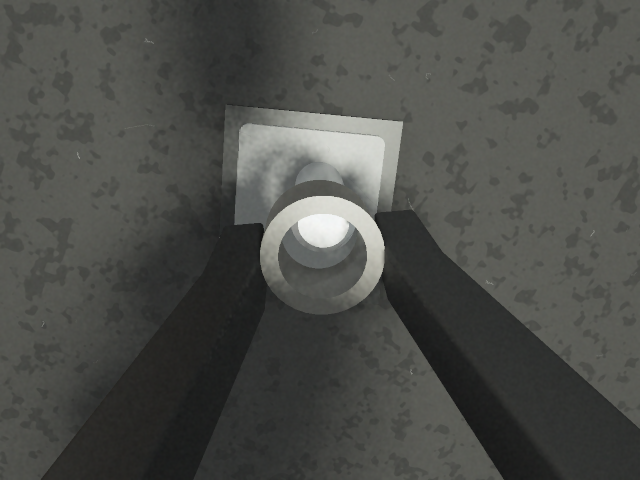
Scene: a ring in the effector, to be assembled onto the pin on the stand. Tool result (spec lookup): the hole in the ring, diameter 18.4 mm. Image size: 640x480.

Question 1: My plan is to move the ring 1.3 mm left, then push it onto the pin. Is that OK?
No. That move goes the wrong way. Shift the ring 1.3 mm right. Then guide it straight on.
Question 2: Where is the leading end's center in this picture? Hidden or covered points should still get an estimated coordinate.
(319, 232)
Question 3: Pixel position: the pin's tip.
(323, 222)
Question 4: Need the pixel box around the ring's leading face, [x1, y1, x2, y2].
[265, 179, 372, 282]
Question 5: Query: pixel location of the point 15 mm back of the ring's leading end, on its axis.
(321, 251)
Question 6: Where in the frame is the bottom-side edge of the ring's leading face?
(319, 282)
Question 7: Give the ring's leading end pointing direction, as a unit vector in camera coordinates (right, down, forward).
[-0.03, -0.27, 0.96]
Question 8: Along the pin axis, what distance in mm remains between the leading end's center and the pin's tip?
Hard to tell when looking along the axis: probably 7 to 21 mm. A look from the side would help.
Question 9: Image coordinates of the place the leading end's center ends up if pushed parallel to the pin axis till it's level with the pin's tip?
(318, 223)
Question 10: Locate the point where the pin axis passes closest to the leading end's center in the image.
(324, 232)
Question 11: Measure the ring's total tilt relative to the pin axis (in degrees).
1.1 degrees
